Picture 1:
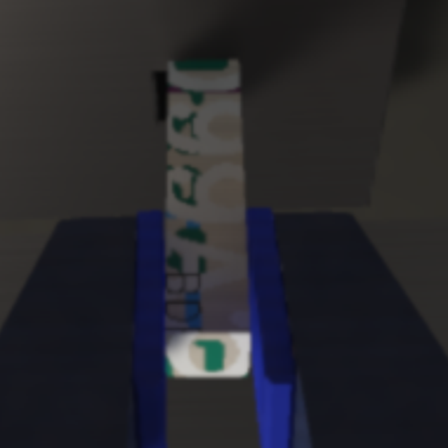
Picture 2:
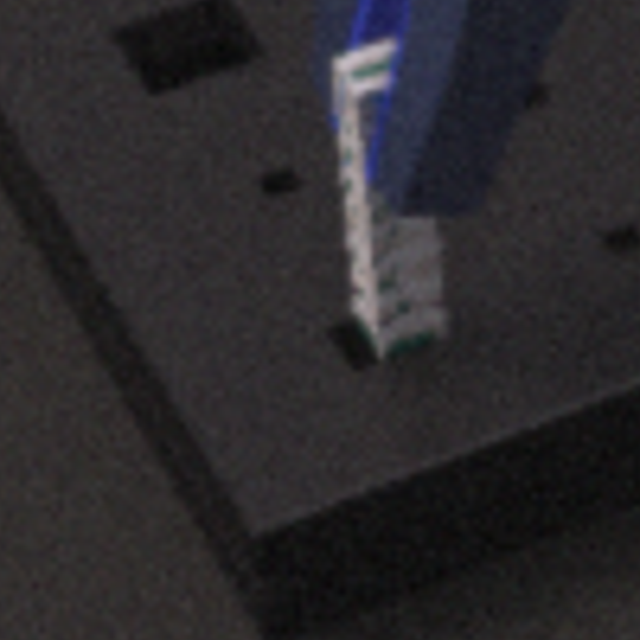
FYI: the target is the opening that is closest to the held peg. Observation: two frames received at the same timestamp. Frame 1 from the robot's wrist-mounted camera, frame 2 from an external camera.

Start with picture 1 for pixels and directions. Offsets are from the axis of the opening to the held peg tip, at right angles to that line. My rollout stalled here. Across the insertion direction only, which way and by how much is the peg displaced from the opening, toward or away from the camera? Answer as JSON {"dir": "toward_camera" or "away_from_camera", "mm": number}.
{"dir": "toward_camera", "mm": 2}
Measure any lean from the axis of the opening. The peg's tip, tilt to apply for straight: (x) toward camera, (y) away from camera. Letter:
x
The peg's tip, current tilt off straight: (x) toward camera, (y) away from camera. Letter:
y
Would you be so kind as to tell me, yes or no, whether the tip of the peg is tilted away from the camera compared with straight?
Yes
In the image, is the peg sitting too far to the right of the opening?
Yes
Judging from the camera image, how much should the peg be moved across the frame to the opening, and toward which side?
1 mm toward the left
